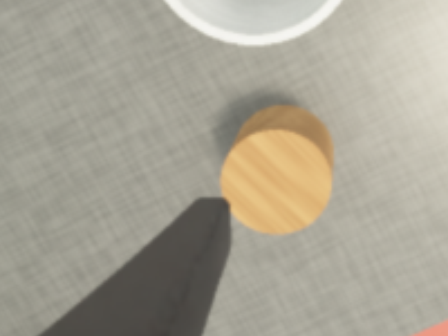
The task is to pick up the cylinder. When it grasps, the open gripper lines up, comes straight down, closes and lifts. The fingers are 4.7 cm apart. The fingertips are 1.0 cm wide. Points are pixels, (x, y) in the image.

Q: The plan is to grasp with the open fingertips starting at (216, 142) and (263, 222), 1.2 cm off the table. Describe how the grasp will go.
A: It slips out as the fingers close.
